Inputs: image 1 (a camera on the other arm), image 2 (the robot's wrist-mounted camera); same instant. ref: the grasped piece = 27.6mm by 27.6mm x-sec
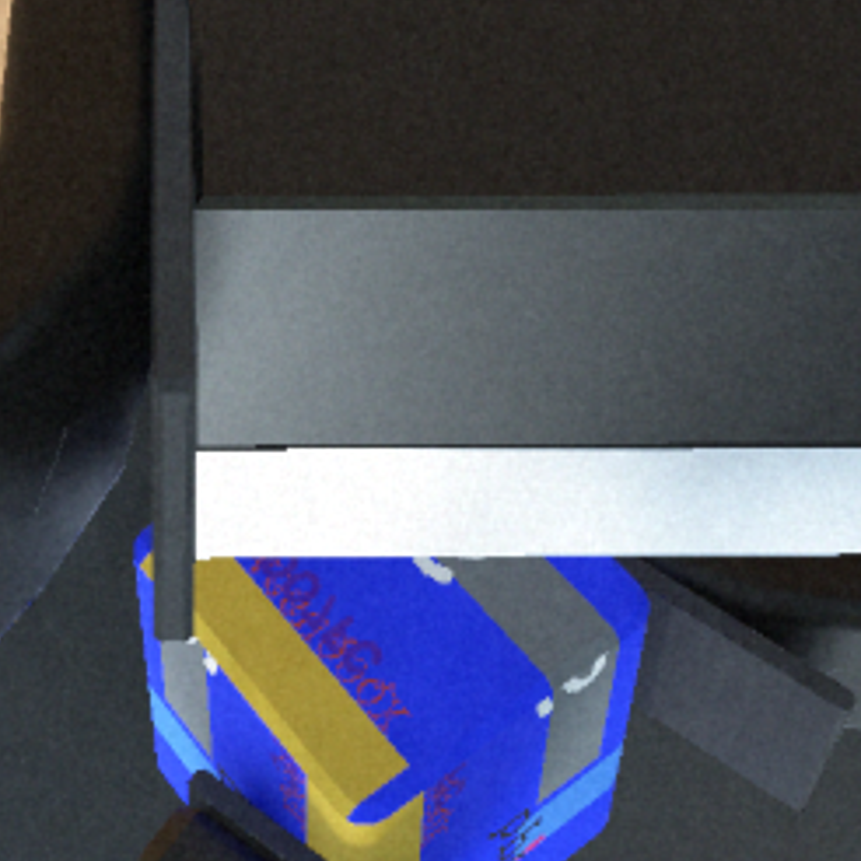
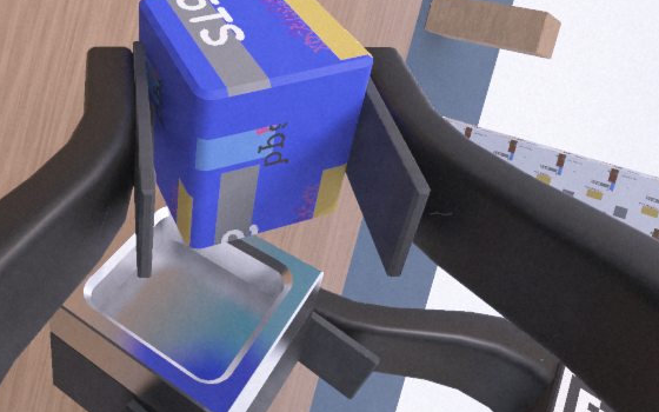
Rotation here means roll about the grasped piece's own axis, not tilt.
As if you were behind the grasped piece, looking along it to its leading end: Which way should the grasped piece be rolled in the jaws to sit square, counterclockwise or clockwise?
clockwise
